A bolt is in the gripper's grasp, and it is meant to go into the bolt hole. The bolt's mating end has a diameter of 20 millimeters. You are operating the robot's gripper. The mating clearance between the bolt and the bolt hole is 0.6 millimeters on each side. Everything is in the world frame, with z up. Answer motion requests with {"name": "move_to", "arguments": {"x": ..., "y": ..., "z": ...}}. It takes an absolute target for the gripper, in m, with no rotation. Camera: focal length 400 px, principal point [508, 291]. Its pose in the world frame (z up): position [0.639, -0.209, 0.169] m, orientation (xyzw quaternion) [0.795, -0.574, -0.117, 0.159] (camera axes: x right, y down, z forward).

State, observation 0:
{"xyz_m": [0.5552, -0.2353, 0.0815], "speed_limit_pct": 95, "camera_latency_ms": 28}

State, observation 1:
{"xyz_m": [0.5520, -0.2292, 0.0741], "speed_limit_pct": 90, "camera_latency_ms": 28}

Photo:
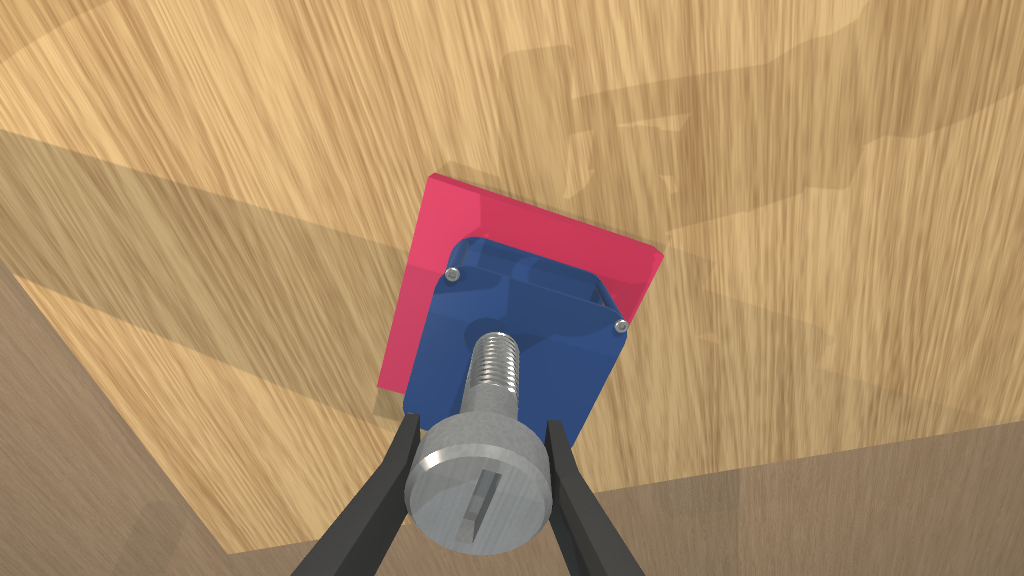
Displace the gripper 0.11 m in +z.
{"name": "move_to", "arguments": {"x": 0.5520, "y": -0.2292, "z": 0.1841}}

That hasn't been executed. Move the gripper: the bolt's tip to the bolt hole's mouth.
{"name": "move_to", "arguments": {"x": 0.5530, "y": -0.2244, "z": 0.0681}}

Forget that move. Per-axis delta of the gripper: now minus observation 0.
[-0.0032, 0.0061, -0.0074]
